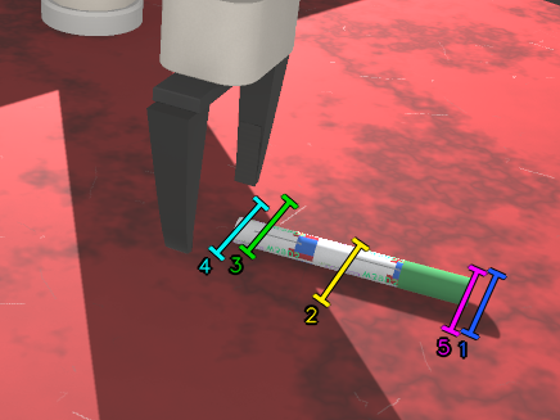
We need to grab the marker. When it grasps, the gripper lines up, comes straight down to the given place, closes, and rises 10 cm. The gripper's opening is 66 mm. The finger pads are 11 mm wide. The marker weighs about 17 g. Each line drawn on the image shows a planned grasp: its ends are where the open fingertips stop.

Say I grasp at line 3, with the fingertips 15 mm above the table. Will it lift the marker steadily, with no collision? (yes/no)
no
